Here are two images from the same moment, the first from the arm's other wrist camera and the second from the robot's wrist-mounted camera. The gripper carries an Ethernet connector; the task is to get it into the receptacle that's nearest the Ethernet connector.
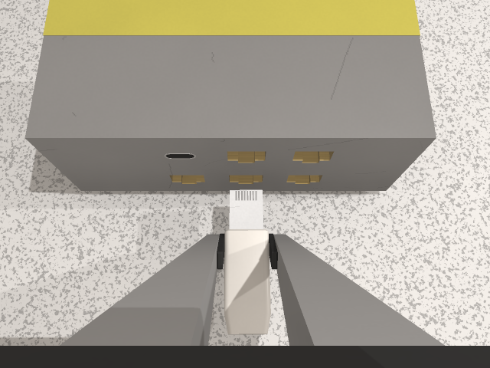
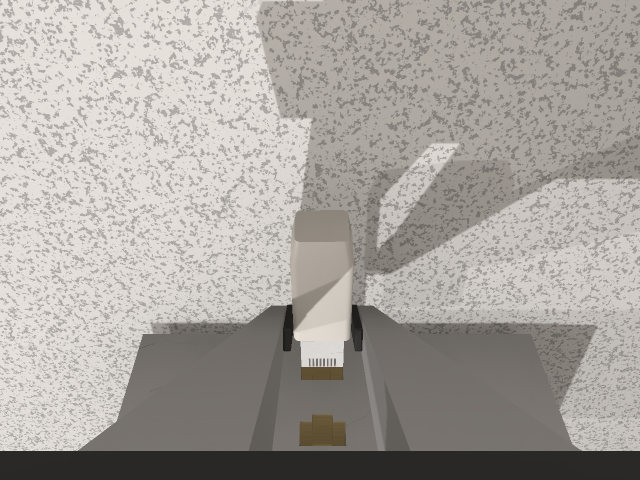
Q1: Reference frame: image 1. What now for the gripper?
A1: It's lined up and straight, so push it straight in.
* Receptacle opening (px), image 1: (245, 178)
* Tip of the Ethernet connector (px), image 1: (245, 192)
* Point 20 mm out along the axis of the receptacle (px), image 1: (246, 232)
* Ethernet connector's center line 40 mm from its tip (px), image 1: (247, 308)
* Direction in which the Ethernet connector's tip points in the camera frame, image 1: [-0.01, -0.94, 0.34]
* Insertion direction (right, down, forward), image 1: [0.00, -0.94, 0.34]
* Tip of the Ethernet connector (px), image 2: (322, 358)
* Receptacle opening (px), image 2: (322, 369)
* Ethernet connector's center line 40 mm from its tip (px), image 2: (321, 251)
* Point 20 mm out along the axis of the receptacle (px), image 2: (322, 323)
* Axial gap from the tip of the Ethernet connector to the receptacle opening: 5.3 mm
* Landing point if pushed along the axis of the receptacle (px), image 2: (322, 369)
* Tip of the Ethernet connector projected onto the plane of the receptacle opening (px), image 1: (245, 178)
